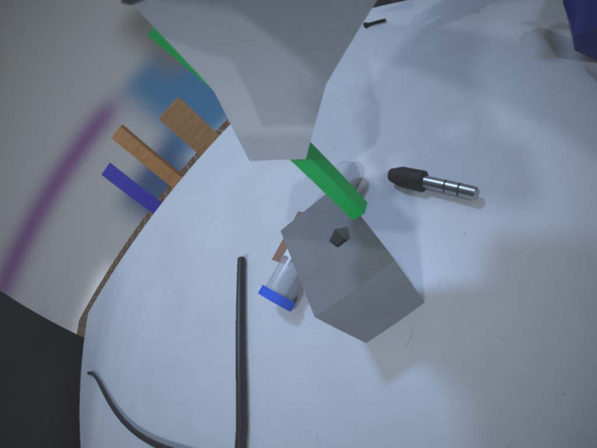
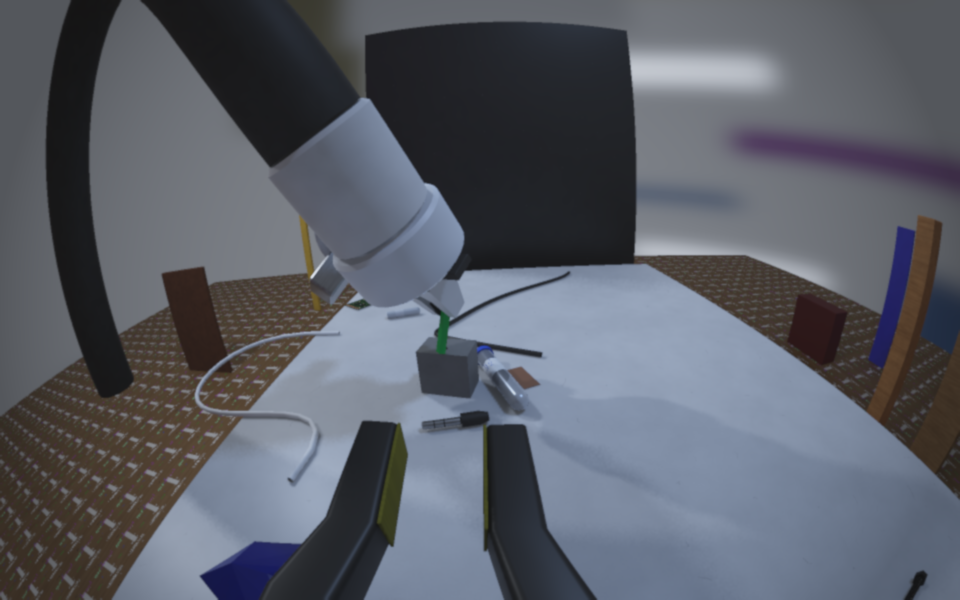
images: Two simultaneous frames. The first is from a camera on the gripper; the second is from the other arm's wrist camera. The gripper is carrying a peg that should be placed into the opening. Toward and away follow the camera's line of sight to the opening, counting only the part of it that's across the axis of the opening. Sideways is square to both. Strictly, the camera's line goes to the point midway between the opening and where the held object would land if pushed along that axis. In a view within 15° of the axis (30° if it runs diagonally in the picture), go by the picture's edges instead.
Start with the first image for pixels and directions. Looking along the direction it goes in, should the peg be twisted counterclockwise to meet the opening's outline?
Yes.
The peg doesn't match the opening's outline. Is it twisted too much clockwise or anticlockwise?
clockwise
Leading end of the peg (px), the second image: (441,351)
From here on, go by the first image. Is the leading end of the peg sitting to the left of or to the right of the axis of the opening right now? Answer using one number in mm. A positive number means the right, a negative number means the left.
10.7
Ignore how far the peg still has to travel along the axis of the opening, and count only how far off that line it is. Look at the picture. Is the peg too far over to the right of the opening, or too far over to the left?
right
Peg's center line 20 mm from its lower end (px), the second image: (444,329)
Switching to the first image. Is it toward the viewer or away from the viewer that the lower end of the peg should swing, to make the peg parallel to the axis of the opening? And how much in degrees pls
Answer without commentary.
Away, 11°
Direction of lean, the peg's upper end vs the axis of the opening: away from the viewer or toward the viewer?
Away
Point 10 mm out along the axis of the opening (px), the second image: (442,337)
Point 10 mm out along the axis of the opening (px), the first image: (325,221)
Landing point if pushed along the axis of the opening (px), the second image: (441,354)
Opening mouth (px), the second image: (443,348)
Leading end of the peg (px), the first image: (358,210)
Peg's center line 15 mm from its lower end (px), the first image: (330,182)
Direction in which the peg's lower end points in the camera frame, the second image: [-0.15, 0.95, 0.29]
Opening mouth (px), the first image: (339,236)
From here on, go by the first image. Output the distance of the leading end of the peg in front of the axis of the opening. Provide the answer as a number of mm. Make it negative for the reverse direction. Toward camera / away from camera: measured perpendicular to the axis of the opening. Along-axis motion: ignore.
-1.6
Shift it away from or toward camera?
Toward
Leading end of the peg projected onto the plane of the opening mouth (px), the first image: (361,214)
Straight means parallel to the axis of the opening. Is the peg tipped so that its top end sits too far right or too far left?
left
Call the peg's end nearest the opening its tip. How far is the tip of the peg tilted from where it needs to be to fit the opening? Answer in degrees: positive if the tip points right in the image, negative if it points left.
+4°
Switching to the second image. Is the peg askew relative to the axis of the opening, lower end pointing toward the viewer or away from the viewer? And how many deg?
Toward, 1°
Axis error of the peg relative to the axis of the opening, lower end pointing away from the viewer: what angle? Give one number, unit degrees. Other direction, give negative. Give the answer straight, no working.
-1
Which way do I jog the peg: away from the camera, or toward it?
away
